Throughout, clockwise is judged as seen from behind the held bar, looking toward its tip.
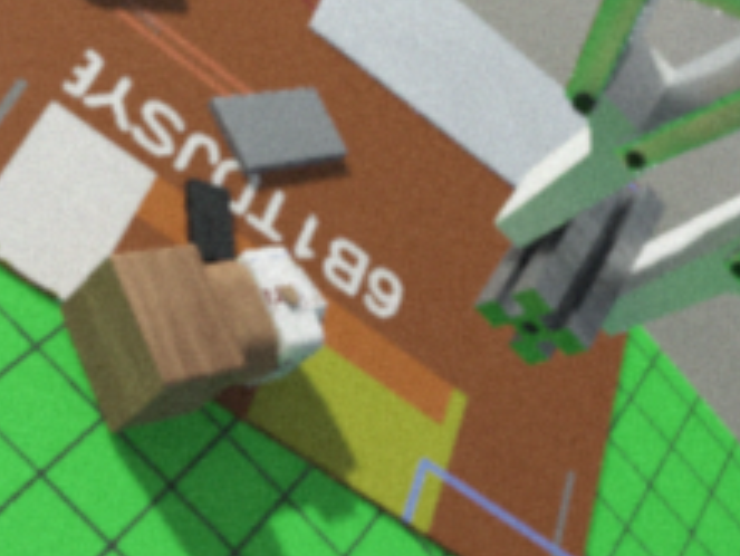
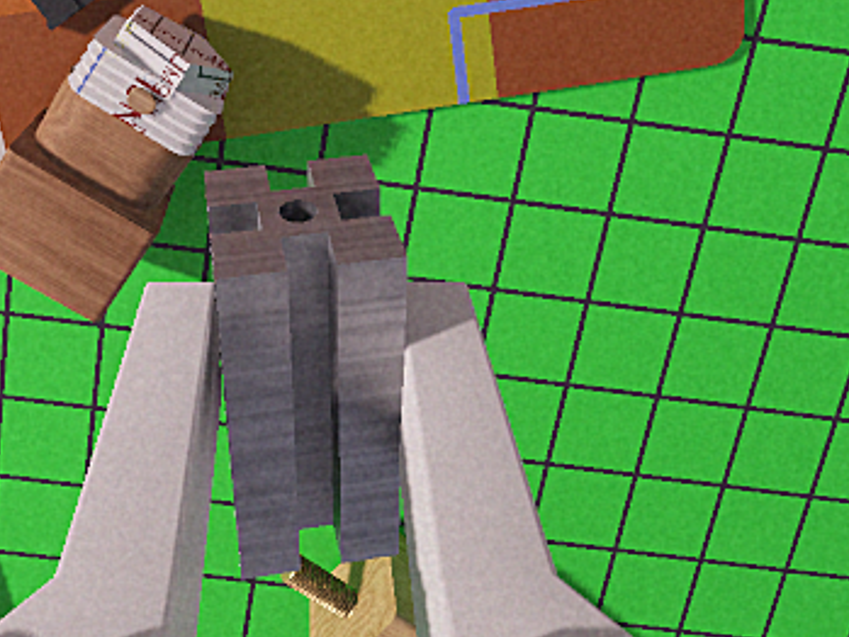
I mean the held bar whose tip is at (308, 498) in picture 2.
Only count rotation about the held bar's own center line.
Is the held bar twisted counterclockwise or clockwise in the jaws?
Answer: counterclockwise
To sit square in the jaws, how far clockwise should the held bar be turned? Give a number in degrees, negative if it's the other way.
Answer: 9
